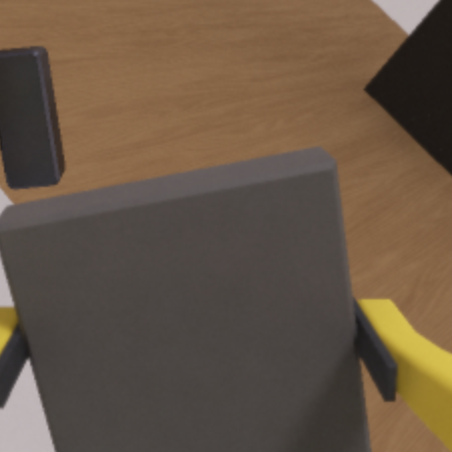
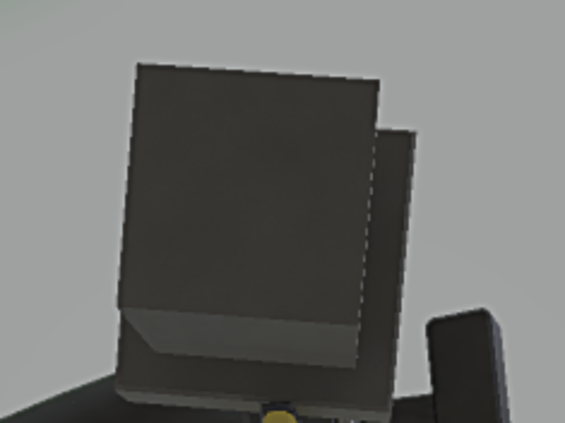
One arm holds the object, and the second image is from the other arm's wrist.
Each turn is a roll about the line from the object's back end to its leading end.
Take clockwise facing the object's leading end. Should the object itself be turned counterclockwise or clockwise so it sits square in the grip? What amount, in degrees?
Counterclockwise, 9 deg
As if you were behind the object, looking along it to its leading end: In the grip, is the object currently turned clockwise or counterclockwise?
Counterclockwise
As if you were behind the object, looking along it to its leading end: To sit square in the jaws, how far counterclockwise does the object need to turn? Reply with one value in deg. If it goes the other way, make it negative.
-9
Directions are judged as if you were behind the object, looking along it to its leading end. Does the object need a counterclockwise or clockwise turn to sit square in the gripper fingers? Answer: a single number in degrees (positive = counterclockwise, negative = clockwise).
-9
